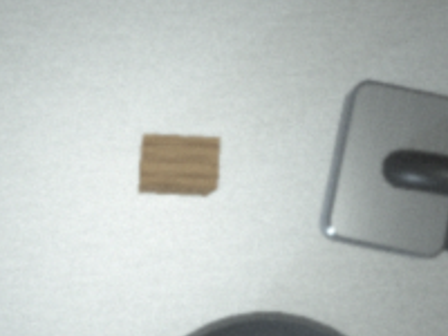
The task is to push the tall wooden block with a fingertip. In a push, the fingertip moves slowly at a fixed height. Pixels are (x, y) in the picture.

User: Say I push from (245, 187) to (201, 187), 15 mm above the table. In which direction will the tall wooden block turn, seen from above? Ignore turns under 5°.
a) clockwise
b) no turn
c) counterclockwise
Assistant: a

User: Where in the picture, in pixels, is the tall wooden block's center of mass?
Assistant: (176, 166)

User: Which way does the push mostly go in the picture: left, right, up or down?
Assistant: left
